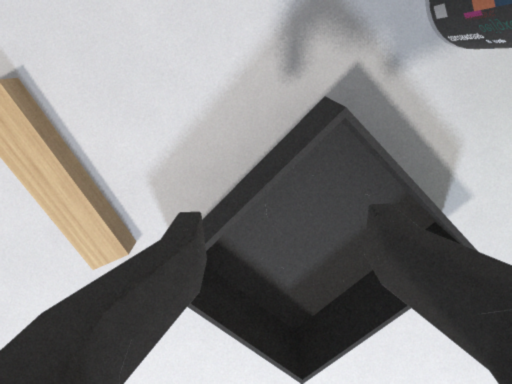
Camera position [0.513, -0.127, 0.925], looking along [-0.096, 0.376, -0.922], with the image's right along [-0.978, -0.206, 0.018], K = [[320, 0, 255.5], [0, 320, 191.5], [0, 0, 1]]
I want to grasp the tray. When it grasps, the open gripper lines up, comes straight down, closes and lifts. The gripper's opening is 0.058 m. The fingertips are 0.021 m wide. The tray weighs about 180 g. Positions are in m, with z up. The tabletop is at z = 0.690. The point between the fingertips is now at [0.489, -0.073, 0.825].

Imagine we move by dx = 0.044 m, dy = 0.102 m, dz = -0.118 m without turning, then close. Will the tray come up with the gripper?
Yes.
